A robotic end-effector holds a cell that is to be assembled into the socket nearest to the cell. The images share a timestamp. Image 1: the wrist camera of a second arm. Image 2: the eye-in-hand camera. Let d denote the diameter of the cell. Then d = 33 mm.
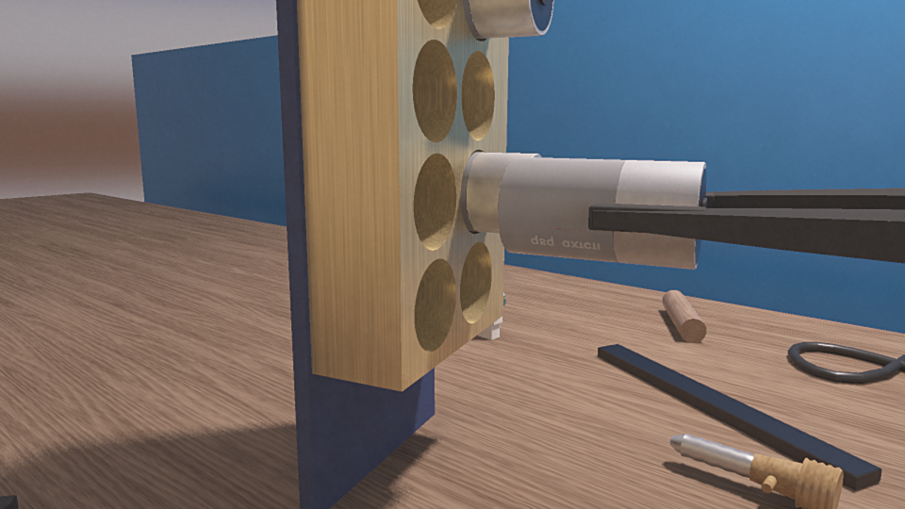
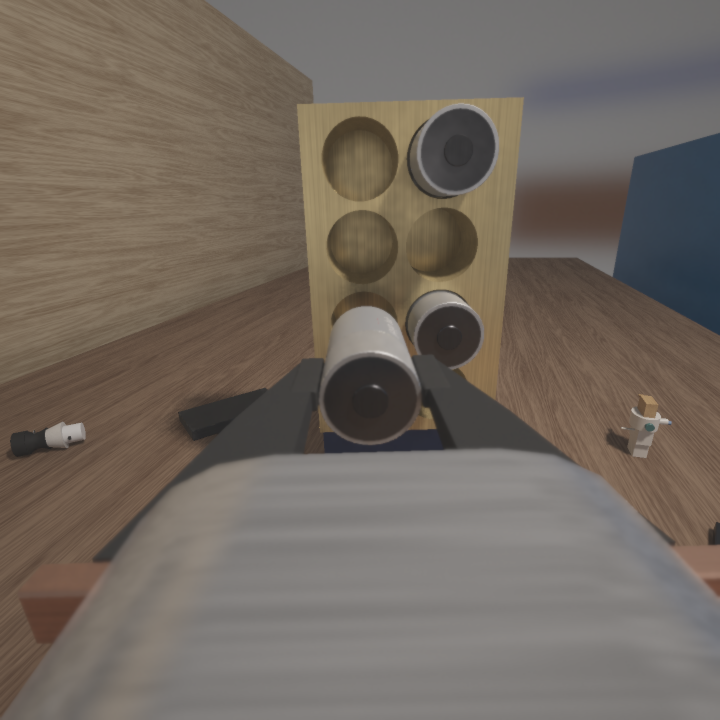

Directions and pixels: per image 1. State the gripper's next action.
It's lined up and straight, so push it straight in.
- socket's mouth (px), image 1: (436, 202)
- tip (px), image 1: (513, 205)
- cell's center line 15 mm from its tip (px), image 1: (555, 207)
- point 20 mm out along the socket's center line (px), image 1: (487, 205)
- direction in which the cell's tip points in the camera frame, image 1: [-0.91, -0.09, 0.41]
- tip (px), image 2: (365, 341)
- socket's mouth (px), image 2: (364, 325)
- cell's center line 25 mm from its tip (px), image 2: (367, 360)
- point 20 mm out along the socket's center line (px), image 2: (364, 336)
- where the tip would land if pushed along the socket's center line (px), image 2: (364, 324)
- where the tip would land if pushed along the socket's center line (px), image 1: (436, 200)
